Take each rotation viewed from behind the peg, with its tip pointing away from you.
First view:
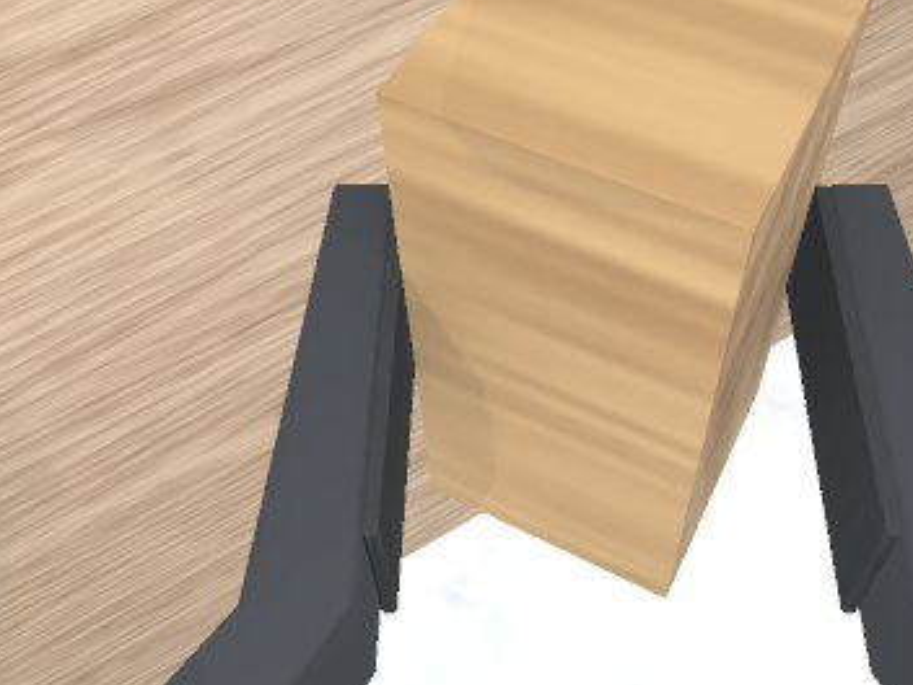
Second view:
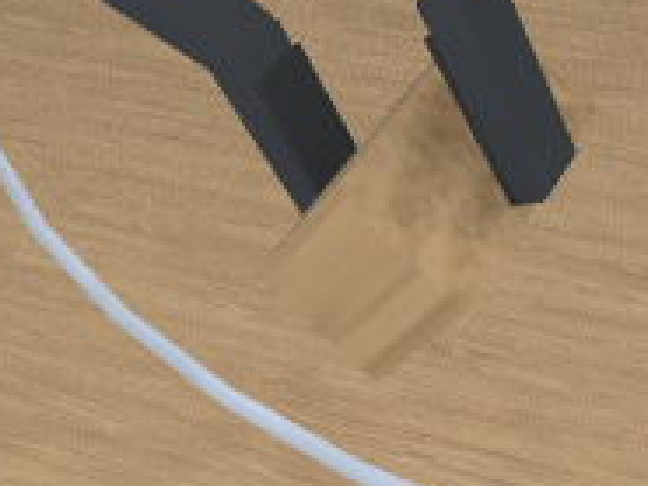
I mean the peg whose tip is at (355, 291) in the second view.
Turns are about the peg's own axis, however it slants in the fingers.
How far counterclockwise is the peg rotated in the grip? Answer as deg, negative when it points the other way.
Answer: -27
